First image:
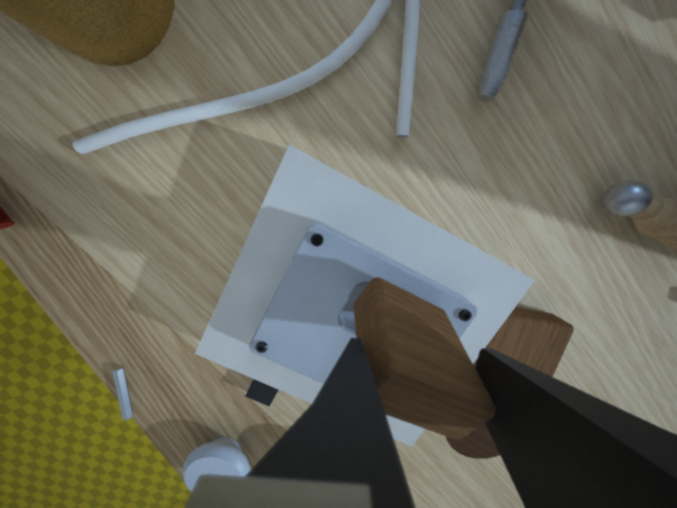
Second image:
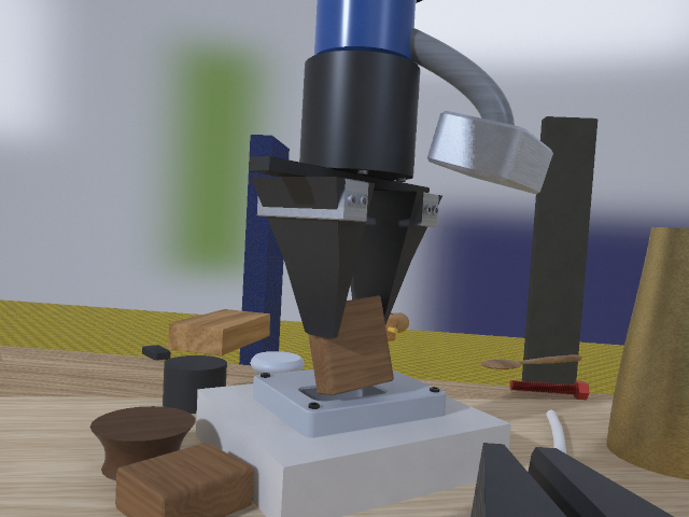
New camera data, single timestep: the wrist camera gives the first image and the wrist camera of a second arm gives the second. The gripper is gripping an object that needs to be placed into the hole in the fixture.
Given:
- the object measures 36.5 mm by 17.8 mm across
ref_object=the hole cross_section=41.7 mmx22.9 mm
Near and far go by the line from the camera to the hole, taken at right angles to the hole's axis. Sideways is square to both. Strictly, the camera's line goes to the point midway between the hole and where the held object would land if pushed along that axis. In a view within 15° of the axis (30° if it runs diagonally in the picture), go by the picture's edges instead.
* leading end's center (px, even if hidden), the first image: (399, 307)
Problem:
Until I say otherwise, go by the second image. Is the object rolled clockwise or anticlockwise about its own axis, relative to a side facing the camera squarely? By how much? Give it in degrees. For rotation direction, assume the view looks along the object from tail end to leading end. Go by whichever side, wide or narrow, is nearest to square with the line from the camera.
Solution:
anticlockwise, 28.8°
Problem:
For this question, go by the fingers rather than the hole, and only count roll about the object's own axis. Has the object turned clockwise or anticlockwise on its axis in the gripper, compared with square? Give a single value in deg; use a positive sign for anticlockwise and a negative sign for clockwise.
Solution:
-24.9
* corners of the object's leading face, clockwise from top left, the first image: (375, 276), (444, 311), (420, 335), (353, 304)
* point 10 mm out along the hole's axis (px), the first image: (394, 334)
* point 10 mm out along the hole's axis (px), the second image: (344, 370)
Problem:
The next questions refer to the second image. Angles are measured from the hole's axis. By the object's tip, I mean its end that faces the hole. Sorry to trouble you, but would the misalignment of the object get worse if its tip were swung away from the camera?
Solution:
No
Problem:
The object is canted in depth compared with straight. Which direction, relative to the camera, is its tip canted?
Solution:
Toward the camera
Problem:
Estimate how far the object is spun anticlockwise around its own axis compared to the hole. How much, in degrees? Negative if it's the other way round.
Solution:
-2.3
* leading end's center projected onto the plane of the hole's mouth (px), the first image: (397, 303)
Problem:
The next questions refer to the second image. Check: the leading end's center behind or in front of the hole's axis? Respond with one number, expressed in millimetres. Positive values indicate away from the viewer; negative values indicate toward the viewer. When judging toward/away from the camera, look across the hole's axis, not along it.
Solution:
-7
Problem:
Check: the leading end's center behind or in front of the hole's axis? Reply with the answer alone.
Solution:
in front
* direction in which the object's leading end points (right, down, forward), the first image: [0.00, -0.48, 0.88]
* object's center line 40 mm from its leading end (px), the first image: (427, 400)
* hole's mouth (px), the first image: (389, 322)
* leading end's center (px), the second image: (356, 387)
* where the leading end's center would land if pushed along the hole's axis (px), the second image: (355, 394)
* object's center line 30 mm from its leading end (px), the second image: (346, 326)
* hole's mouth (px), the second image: (343, 390)
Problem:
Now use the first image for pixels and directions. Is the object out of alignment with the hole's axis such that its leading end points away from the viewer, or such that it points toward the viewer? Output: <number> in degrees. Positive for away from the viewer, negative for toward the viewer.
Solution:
-13.1
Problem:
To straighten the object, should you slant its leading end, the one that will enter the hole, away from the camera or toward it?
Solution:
away
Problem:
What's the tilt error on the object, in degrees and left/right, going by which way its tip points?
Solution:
6.3° right
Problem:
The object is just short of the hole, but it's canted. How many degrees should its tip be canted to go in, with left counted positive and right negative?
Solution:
+6.3°
